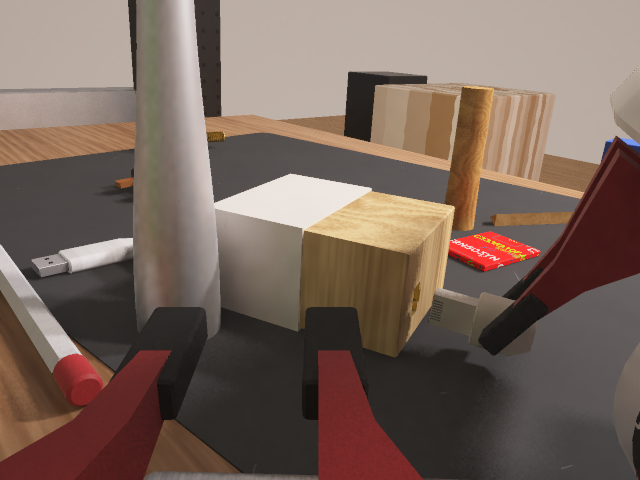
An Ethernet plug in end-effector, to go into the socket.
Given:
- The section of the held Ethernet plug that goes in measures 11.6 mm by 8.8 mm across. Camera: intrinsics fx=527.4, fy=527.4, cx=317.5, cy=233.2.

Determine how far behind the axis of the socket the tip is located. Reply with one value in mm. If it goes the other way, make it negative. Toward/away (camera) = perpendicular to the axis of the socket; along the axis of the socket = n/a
-0.8
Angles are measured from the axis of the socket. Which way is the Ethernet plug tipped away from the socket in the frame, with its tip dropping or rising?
rising
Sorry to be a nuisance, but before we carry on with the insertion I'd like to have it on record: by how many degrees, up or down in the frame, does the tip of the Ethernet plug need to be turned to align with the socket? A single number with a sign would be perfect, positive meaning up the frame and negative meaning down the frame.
-2°
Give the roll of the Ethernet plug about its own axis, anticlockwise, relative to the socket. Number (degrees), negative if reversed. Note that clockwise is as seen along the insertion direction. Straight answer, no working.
-1
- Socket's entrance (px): [415, 299]
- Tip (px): [432, 305]
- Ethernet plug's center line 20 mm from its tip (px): [489, 322]
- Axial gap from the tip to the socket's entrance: 6.7 mm
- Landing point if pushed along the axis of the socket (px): [414, 300]
